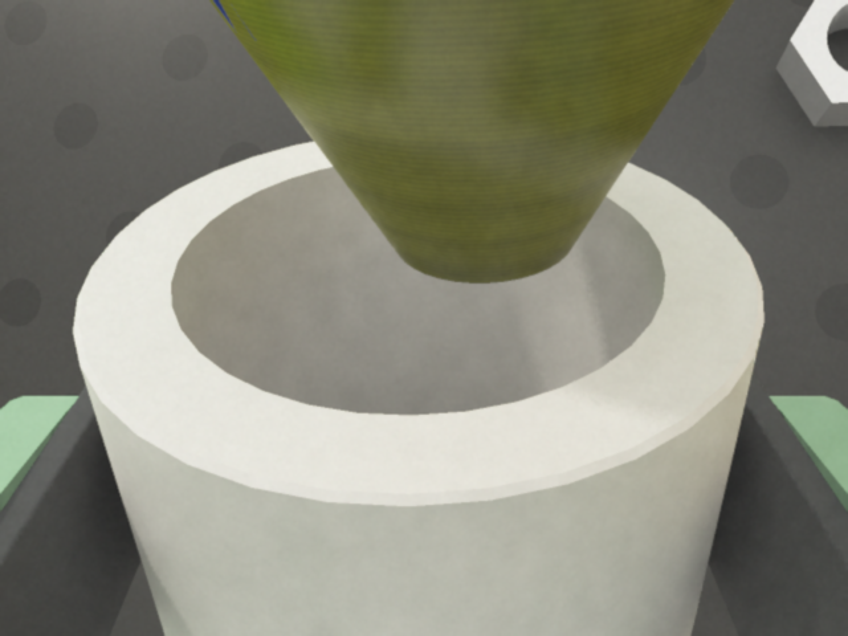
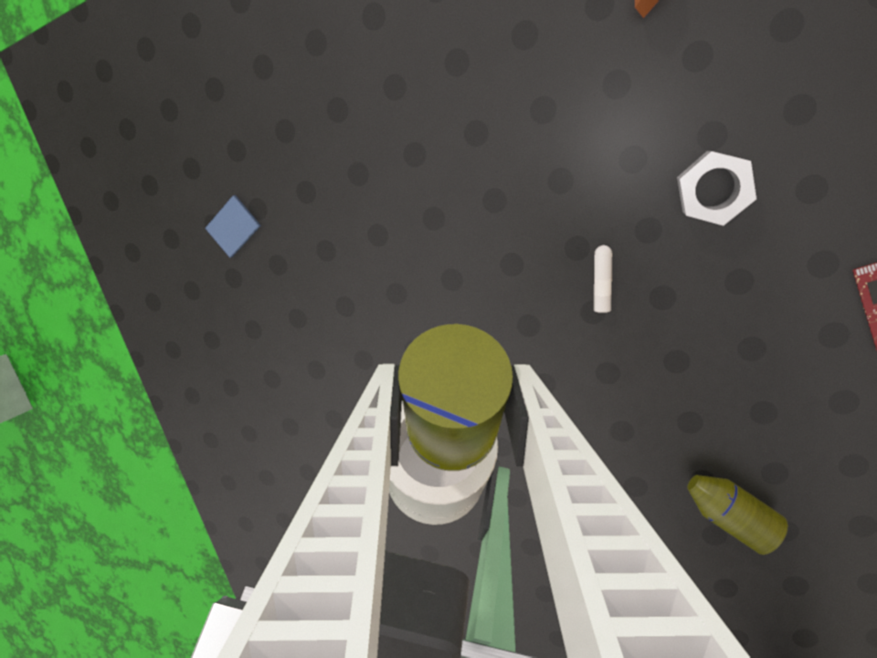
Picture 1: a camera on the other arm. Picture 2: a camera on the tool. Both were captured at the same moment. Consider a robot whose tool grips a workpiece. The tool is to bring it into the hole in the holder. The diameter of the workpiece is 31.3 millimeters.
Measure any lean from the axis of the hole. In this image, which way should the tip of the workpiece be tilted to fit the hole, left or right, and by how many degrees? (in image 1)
Left, 2 degrees
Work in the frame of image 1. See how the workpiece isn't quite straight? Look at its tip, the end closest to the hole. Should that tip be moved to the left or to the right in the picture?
Left
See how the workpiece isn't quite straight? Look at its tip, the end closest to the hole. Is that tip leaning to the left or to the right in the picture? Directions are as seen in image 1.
Right
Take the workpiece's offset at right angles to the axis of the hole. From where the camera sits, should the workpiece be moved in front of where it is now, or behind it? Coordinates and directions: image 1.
in front
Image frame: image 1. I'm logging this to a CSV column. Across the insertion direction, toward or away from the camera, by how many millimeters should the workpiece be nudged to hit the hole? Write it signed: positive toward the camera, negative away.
1.3
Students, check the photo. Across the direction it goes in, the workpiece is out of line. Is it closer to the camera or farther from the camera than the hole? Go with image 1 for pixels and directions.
Farther
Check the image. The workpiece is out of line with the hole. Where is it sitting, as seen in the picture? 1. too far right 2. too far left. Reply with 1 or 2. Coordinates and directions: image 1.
1
